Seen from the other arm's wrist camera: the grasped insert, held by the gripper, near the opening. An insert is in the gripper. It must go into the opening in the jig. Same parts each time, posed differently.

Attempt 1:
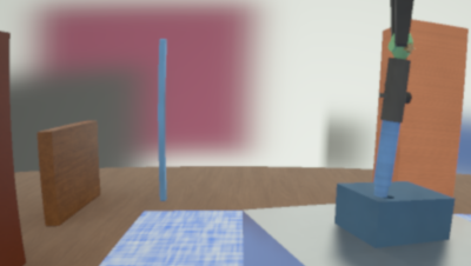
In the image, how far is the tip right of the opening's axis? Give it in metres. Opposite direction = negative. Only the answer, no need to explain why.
-0.0040
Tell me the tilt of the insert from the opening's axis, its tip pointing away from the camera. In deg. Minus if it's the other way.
1
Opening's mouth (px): (387, 197)
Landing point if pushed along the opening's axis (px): (380, 200)

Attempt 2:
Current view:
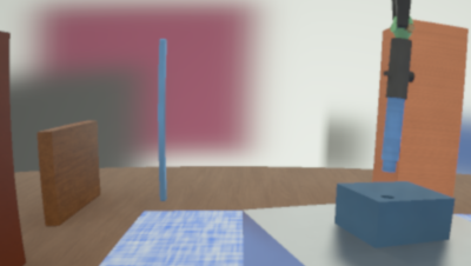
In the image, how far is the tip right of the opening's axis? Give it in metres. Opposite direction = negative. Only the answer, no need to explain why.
-0.0006
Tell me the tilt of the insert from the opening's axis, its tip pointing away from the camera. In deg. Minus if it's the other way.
-3
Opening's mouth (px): (387, 197)
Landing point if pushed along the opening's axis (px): (386, 198)

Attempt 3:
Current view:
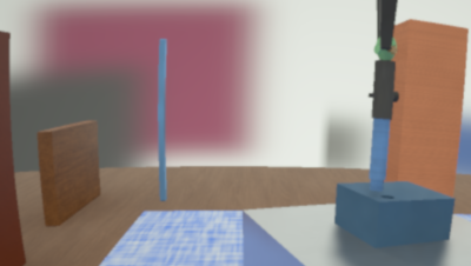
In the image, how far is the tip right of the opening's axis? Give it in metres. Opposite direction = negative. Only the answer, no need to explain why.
-0.0066
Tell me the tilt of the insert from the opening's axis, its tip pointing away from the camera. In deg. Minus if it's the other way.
-2
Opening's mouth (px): (387, 197)
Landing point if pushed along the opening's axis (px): (376, 194)

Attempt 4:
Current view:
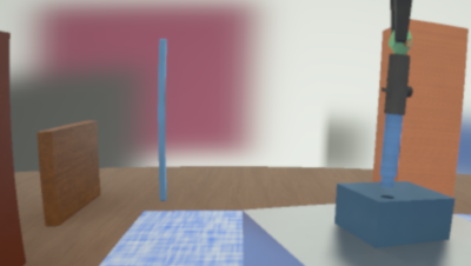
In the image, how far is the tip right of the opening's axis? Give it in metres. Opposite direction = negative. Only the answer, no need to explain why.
-0.0009
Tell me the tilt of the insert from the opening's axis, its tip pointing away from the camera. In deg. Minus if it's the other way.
0
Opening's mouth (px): (387, 197)
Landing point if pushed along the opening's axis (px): (386, 197)

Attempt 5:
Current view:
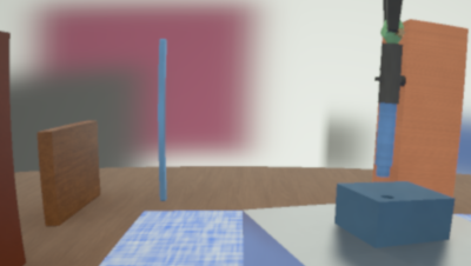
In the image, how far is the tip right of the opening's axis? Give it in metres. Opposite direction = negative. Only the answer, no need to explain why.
-0.0038
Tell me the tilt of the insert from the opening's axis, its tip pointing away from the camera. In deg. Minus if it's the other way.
0
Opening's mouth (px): (387, 197)
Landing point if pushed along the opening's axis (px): (380, 196)

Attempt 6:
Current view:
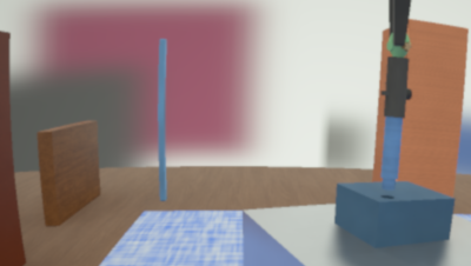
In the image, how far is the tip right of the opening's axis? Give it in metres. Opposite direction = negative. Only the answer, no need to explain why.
0.0000
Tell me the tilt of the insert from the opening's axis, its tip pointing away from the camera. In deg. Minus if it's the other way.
0
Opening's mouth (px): (387, 197)
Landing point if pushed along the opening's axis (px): (387, 197)

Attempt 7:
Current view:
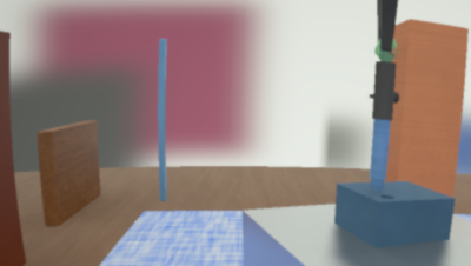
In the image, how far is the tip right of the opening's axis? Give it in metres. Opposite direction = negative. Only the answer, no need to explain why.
-0.0065
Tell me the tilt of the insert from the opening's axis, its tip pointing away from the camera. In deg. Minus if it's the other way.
-1
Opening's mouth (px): (387, 197)
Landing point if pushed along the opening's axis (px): (376, 193)

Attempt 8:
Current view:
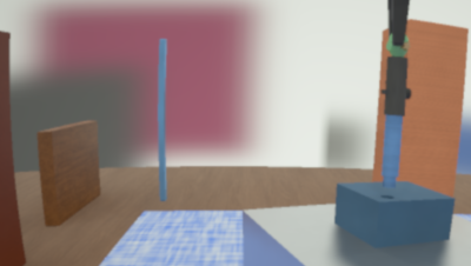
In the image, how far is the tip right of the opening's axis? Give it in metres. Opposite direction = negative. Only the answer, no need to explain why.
0.0003
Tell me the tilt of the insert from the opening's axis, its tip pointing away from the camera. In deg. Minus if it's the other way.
-3
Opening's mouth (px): (387, 197)
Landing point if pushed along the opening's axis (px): (388, 196)
